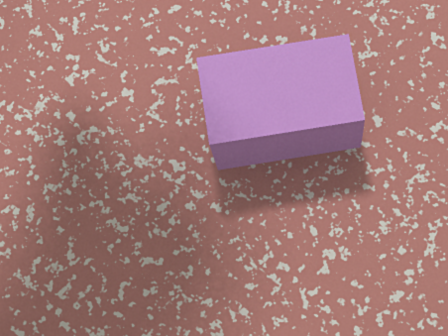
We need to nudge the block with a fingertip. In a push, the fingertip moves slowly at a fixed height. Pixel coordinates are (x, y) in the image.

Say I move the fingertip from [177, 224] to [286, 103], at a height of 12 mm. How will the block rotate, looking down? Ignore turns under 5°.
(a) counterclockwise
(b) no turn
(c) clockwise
c
